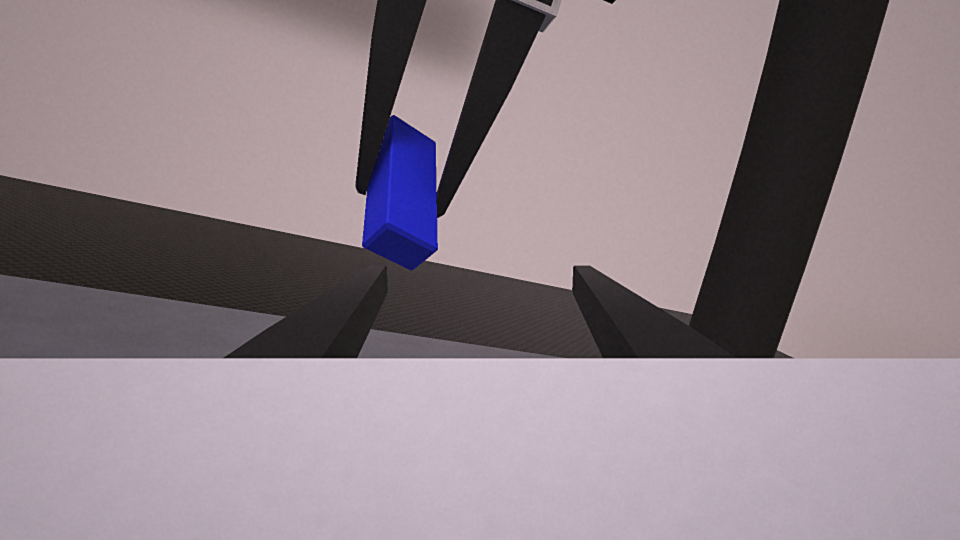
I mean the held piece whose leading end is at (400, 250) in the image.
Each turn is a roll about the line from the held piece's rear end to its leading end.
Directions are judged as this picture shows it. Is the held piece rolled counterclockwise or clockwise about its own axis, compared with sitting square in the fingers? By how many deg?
Clockwise, 22°

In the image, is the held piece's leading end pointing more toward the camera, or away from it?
Toward

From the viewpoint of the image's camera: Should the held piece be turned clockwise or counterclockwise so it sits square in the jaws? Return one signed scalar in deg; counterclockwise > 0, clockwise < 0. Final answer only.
+22

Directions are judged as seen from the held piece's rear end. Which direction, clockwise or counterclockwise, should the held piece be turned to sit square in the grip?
Clockwise
